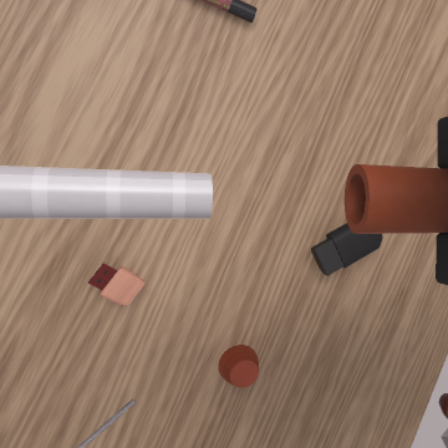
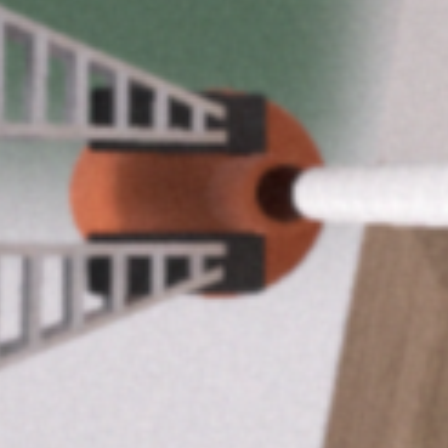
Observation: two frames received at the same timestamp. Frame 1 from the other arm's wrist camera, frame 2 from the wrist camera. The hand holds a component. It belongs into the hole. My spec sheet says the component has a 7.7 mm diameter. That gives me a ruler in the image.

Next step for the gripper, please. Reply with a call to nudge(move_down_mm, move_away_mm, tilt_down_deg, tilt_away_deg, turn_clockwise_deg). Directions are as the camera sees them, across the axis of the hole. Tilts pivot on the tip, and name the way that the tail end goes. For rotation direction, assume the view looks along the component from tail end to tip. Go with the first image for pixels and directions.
nudge(0.0, 0.8, 0, 0, 0)
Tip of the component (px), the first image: [210, 196]
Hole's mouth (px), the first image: [356, 199]
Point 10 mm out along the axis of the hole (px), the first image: [305, 198]
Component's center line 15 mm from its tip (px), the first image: [108, 194]
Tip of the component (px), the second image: [320, 193]
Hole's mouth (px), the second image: [285, 193]
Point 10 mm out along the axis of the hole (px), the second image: [299, 193]
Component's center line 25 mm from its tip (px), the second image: [366, 192]
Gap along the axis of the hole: 26.8 mm
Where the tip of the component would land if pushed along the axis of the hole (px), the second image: [280, 193]
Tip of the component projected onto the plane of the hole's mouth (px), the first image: [357, 198]

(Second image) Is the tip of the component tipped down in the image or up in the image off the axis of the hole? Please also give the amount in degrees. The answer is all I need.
0 degrees
